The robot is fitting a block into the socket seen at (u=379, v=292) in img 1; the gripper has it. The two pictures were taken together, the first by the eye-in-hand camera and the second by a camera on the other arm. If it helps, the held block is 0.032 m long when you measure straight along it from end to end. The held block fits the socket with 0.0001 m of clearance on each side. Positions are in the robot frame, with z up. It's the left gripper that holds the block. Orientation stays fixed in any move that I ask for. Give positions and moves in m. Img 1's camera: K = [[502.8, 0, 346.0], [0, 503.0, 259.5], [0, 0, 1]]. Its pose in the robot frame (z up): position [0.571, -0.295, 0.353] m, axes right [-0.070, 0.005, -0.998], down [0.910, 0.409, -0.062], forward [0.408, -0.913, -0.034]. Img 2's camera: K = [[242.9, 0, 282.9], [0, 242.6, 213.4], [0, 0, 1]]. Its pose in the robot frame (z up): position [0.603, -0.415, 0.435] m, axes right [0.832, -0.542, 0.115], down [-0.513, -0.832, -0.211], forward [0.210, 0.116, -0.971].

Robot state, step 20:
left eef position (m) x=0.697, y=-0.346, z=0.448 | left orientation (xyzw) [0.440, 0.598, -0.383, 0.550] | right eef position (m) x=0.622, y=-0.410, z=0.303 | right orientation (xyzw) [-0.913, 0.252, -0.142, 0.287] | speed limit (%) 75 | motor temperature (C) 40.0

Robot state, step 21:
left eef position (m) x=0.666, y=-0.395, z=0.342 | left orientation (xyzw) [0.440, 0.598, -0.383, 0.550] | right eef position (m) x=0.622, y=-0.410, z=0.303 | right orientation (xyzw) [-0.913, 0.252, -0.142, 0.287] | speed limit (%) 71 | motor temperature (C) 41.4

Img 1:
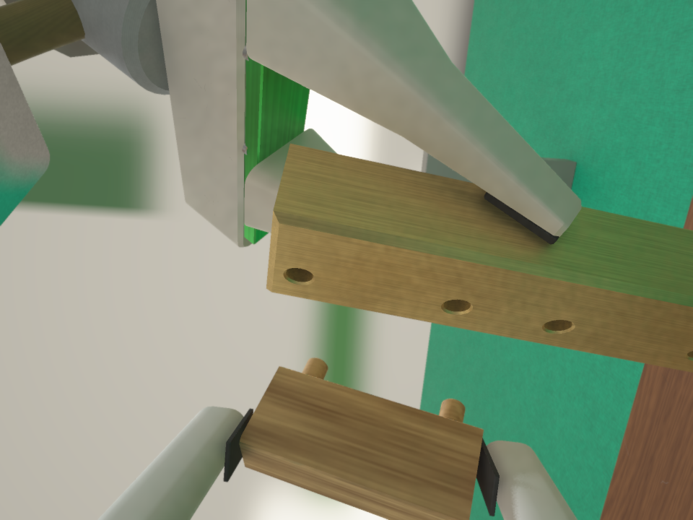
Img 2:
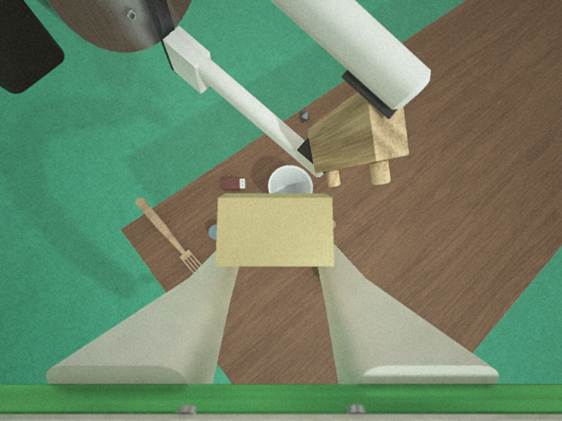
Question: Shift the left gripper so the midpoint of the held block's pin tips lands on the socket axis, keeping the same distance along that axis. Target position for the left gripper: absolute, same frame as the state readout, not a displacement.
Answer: x=0.640, y=-0.379, z=0.348
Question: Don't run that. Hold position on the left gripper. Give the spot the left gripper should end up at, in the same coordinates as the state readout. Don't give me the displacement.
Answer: x=0.666, y=-0.395, z=0.342
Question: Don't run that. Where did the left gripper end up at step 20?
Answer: x=0.697, y=-0.346, z=0.448
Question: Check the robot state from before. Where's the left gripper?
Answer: x=0.666, y=-0.395, z=0.342
